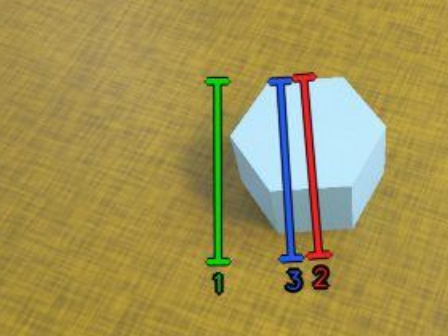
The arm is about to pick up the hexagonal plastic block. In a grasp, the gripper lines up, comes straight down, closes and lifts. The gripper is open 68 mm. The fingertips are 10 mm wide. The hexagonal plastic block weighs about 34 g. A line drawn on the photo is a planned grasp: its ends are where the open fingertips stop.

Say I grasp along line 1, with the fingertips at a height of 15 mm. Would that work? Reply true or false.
false
